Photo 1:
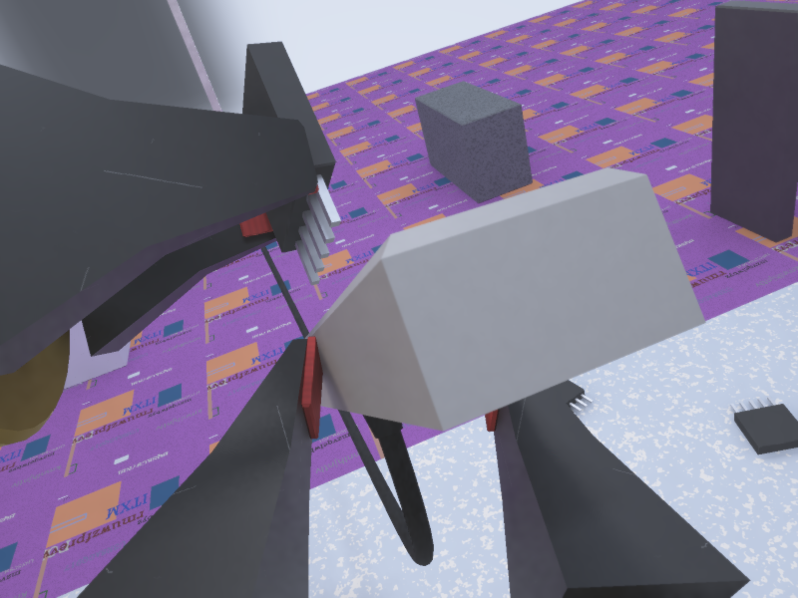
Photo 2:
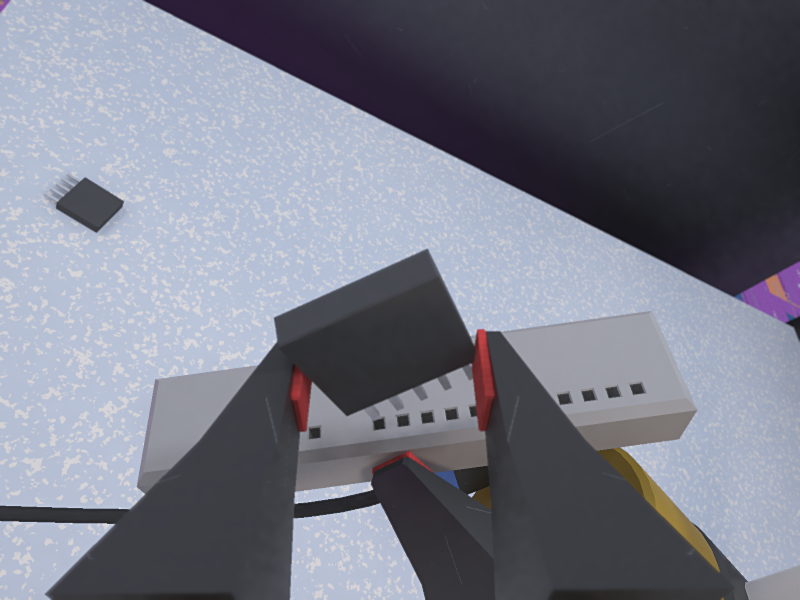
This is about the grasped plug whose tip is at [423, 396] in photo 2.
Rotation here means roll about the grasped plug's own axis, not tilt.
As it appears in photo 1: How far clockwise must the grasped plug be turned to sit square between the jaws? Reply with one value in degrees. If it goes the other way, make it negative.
-14.8
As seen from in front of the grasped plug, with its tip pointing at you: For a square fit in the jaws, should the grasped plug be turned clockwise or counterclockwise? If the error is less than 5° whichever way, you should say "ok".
counterclockwise
